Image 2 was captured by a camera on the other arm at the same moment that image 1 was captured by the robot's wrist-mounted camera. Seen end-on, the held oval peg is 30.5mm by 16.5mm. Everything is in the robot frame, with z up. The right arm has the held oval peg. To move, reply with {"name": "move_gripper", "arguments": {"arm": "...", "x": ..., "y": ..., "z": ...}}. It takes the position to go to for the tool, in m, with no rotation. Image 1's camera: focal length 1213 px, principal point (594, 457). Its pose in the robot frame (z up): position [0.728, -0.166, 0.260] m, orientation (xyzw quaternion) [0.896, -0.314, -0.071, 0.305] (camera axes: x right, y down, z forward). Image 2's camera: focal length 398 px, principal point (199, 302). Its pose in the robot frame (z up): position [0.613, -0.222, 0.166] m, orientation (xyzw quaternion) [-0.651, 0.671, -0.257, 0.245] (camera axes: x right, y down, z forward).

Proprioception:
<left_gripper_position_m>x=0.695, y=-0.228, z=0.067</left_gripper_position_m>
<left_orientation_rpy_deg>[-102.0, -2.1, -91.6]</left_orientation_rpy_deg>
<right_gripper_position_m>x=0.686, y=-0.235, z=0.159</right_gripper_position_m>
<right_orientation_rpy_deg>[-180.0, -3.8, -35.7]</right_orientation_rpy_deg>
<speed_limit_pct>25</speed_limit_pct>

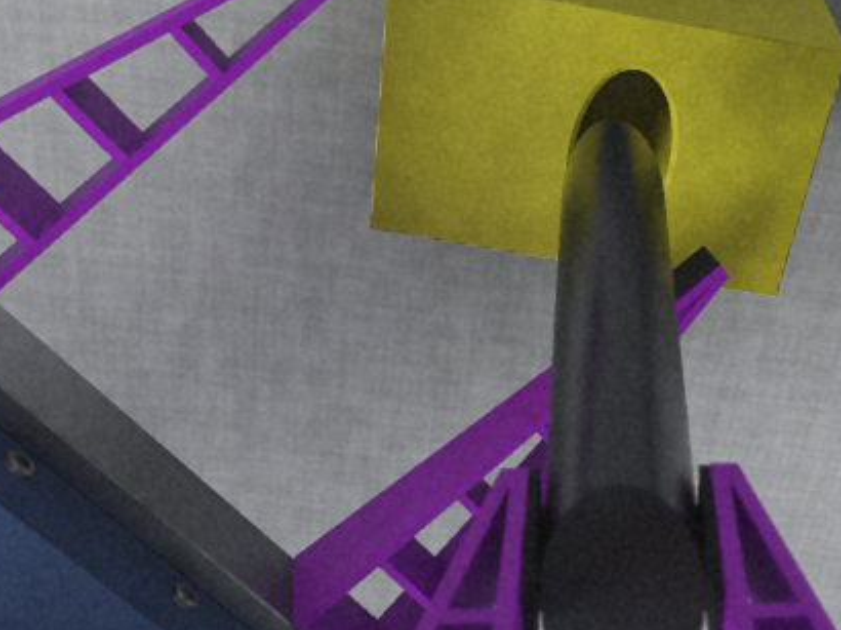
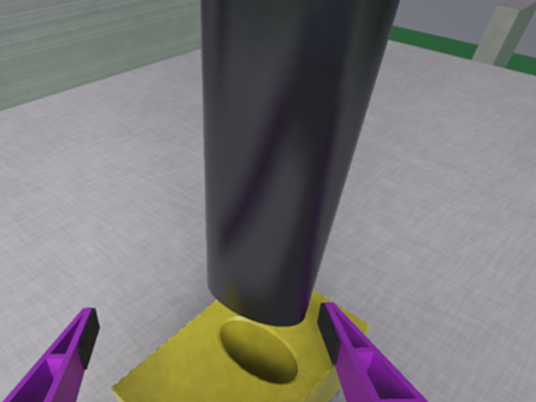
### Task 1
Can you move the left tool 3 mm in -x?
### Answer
{"name": "move_gripper", "arguments": {"arm": "left", "x": 0.692, "y": -0.228, "z": 0.067}}

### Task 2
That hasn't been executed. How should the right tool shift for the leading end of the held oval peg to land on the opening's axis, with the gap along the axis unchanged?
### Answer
{"name": "move_gripper", "arguments": {"arm": "right", "x": 0.686, "y": -0.237, "z": 0.159}}
